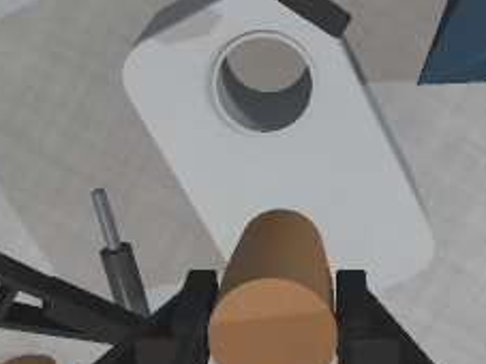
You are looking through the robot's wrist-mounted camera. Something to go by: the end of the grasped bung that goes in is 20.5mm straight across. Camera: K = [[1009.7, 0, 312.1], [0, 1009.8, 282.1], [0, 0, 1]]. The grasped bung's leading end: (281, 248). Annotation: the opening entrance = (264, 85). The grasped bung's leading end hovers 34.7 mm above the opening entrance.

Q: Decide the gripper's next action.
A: Shift the grasped bung 5 mm to the left and 25 mm toward the viewer. Then push it straight in.
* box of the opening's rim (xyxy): [216, 37, 312, 132]
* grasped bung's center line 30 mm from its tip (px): (274, 314)
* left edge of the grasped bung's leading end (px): (239, 245)
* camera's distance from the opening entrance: 22.9 cm
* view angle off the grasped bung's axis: 23 deg
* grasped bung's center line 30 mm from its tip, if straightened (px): (280, 312)
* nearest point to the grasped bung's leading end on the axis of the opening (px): (260, 127)
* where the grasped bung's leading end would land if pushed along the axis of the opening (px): (282, 192)
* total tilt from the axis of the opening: 2 deg
